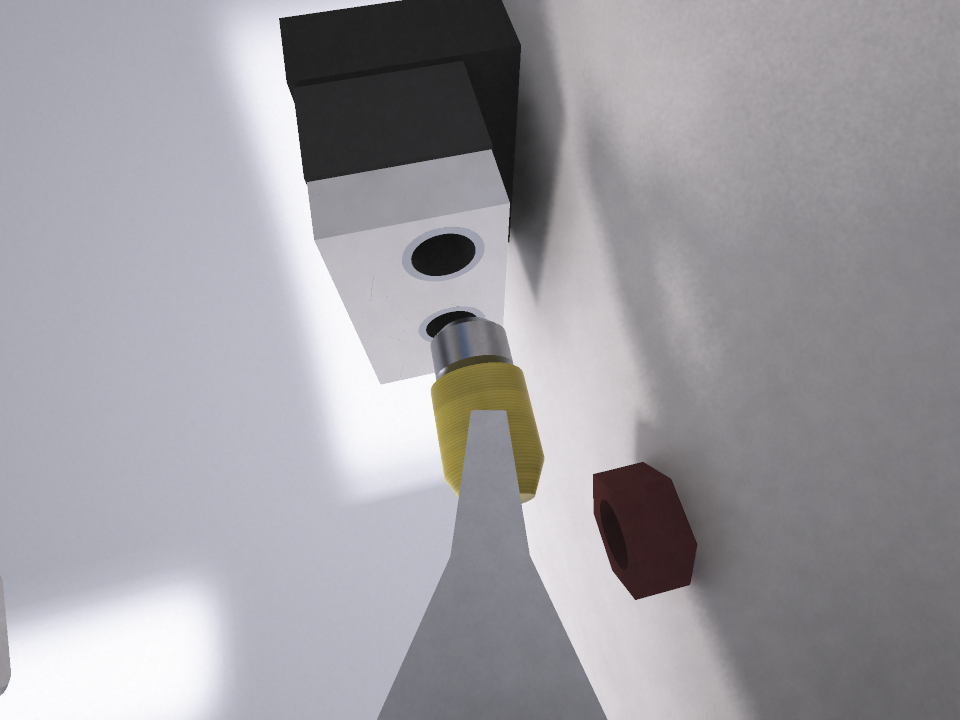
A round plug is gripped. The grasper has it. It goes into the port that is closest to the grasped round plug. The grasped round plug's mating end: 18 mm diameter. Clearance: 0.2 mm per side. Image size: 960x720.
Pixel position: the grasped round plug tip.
(466, 331)
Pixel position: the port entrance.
(443, 255)
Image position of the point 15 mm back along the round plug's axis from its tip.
(478, 388)
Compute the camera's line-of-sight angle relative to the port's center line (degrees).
53 degrees
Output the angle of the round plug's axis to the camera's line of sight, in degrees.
61 degrees
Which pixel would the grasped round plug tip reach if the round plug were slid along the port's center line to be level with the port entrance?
(440, 231)
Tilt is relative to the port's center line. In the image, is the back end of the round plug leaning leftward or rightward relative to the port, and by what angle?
Leftward, 3°
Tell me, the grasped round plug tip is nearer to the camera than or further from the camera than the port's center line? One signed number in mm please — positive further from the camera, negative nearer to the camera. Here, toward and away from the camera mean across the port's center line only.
-10.3
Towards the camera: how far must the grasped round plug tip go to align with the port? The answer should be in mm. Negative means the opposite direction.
-10.3
